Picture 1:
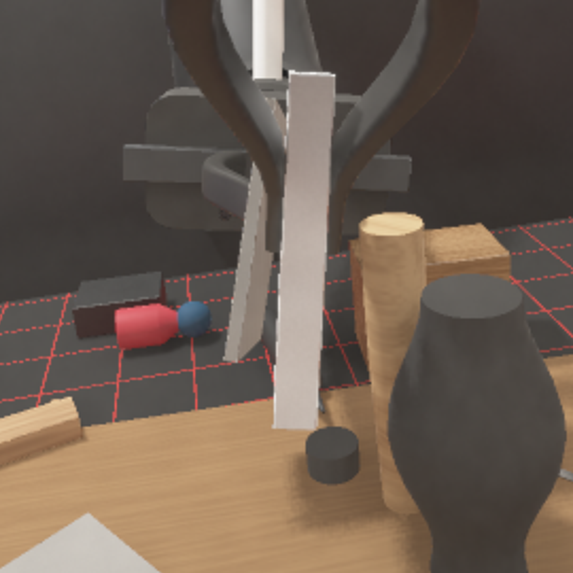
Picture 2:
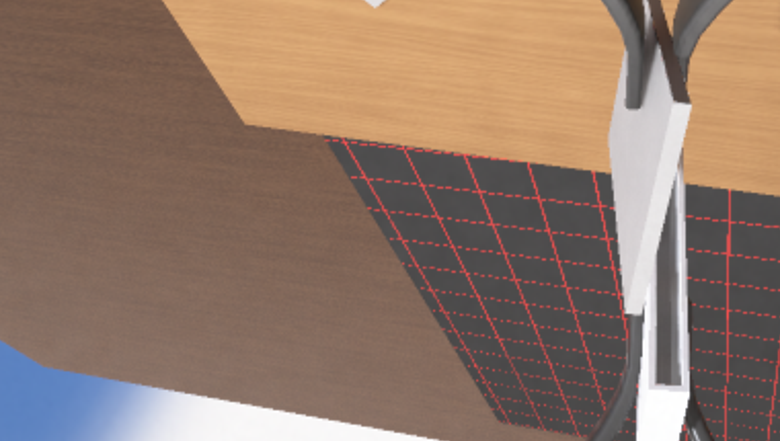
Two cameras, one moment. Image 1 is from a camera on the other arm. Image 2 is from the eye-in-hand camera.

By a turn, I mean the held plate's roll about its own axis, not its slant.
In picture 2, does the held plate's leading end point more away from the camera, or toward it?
Away
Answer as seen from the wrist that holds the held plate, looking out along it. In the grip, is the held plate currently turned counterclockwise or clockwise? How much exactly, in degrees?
Counterclockwise, 6°
